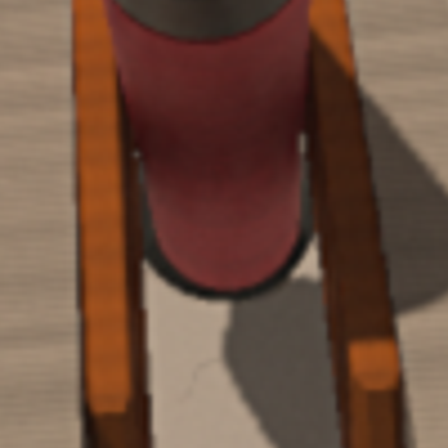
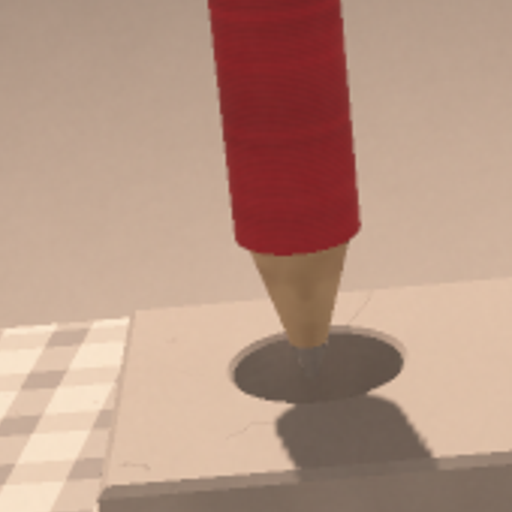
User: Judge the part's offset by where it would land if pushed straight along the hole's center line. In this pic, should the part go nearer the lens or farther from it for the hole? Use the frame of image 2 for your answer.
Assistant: Farther
